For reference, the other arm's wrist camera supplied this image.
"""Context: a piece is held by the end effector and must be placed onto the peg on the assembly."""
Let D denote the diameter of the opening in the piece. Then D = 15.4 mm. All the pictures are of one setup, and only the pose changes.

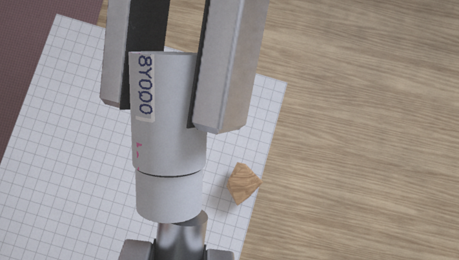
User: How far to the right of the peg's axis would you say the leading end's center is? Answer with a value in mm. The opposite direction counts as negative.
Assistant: -4.6
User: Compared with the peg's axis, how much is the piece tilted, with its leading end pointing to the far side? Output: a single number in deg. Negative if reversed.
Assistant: 2.5
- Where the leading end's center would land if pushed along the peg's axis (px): (168, 210)

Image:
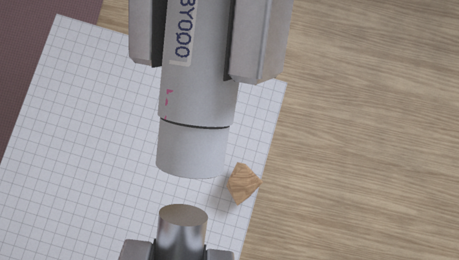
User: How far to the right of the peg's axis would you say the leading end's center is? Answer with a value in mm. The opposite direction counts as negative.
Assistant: 0.0
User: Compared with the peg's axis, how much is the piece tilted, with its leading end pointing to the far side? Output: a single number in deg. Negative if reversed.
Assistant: 0.2
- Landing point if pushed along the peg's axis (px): (183, 214)

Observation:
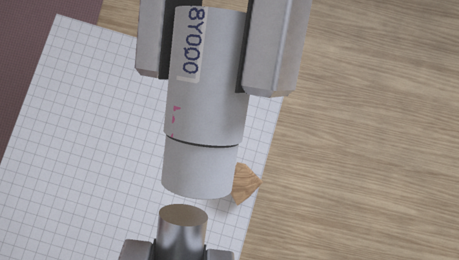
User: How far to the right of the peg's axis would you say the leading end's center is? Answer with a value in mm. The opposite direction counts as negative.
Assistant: 2.6
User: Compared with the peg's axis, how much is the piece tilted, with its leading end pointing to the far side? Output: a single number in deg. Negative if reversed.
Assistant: 0.0
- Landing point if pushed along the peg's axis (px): (191, 223)
